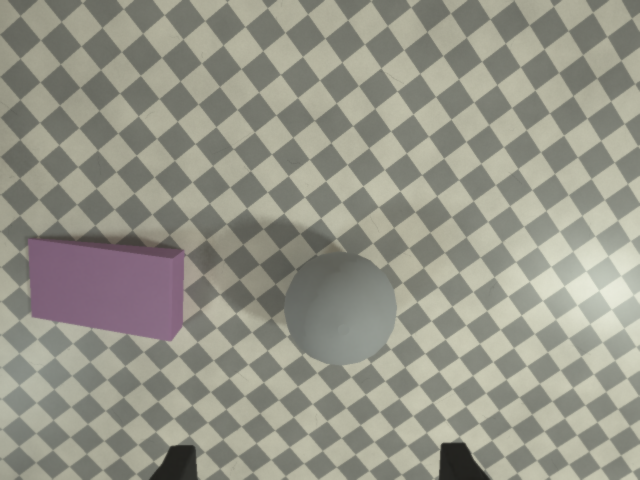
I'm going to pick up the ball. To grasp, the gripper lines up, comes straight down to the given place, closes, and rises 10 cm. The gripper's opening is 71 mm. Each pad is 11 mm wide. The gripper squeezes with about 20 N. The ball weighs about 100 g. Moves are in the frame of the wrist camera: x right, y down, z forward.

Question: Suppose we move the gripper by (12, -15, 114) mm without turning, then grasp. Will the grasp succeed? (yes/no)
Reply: no

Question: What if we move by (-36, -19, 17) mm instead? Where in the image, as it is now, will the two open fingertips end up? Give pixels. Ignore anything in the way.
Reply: (102, 380) and (315, 378)

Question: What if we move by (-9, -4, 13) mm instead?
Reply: (179, 433) and (399, 430)

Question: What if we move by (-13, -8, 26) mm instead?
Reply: (180, 403) and (382, 401)
